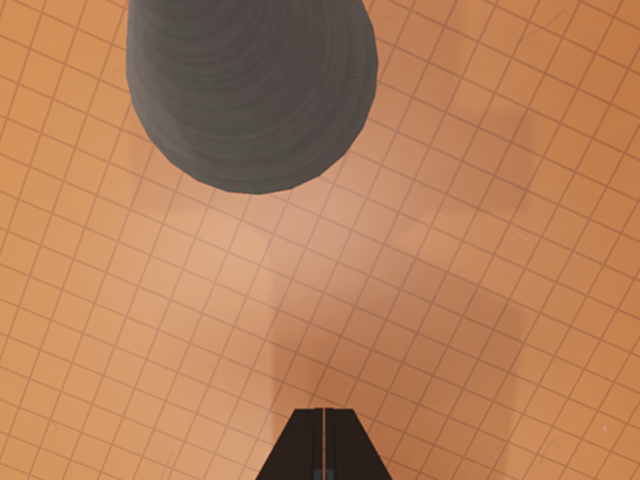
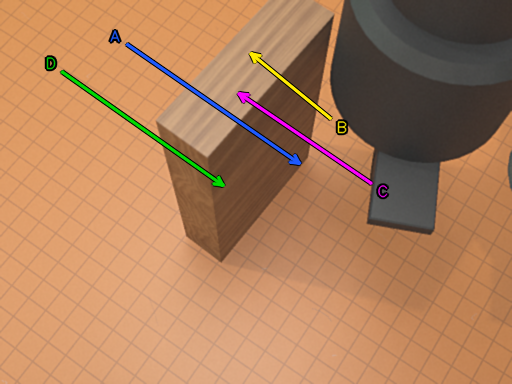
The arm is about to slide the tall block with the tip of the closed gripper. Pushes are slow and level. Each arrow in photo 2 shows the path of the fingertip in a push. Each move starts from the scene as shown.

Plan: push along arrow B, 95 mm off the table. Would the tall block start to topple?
Yes

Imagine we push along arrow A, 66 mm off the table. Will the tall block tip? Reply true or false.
true
